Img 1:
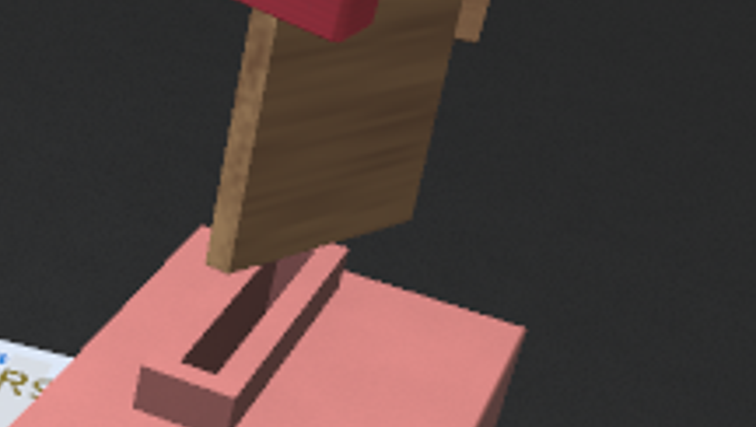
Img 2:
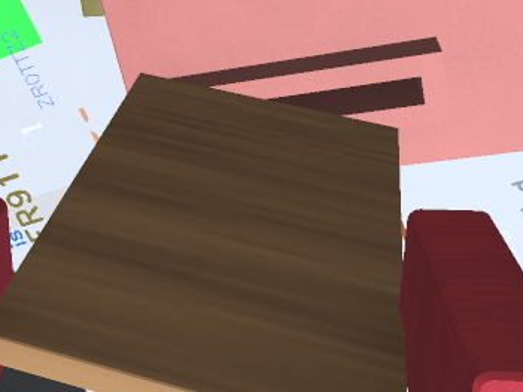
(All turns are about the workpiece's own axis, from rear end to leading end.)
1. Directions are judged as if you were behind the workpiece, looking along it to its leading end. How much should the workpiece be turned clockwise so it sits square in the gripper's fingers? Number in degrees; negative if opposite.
-7
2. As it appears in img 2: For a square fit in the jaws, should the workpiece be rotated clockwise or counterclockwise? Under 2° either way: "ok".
counterclockwise
